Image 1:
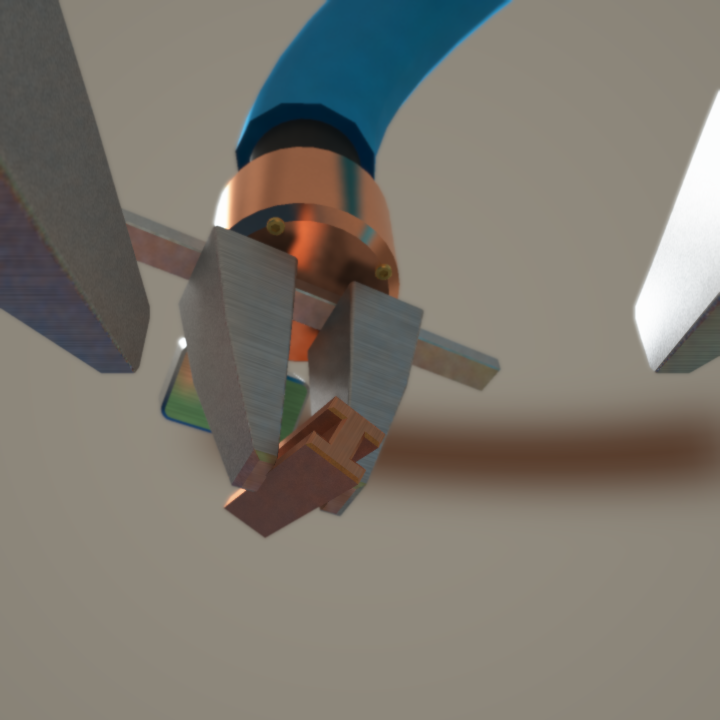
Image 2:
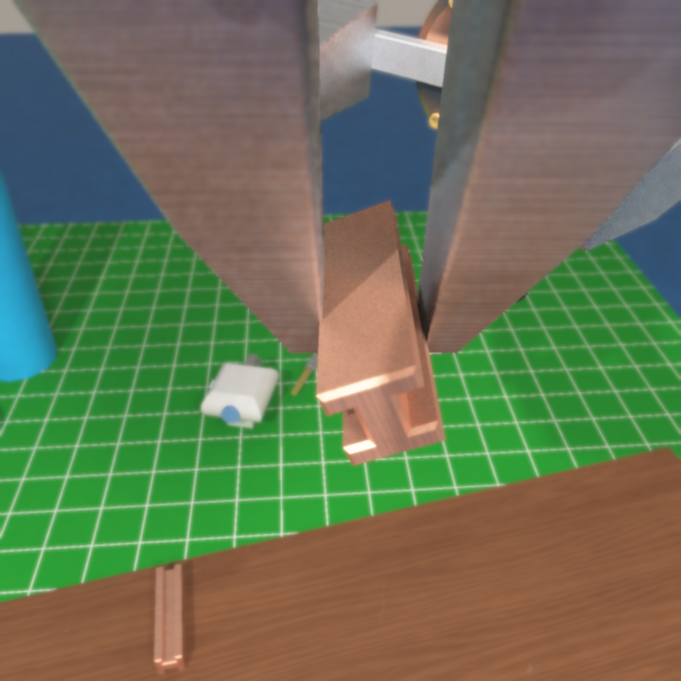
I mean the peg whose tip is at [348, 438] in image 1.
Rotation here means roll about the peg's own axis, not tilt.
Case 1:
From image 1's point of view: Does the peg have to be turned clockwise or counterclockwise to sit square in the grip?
counterclockwise
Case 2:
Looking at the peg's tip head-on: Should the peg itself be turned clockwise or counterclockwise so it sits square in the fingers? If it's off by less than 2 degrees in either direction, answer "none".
counterclockwise
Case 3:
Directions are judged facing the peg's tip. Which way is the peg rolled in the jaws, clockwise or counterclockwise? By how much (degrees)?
21 degrees clockwise
